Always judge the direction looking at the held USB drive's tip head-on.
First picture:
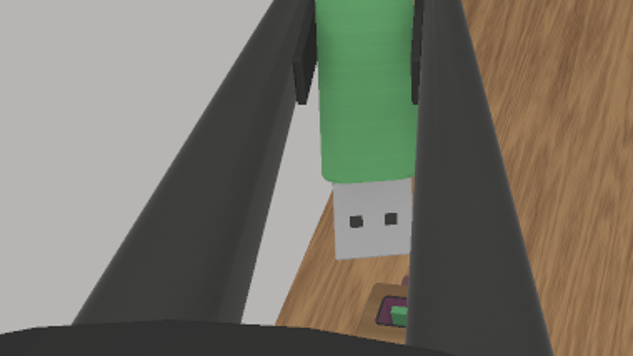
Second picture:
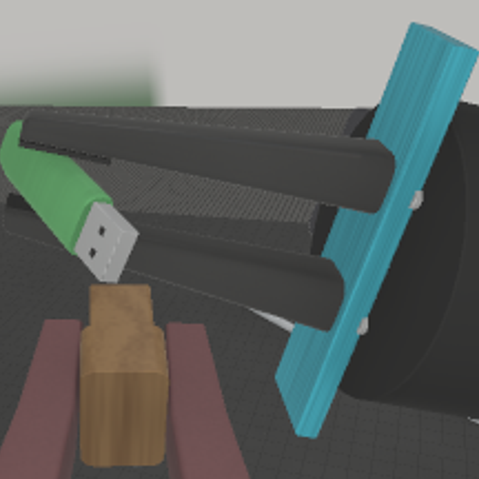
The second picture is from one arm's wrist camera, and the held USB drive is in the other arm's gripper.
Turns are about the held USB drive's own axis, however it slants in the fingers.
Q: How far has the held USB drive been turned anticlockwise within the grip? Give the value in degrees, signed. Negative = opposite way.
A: -9
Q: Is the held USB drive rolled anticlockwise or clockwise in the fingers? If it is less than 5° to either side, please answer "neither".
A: clockwise
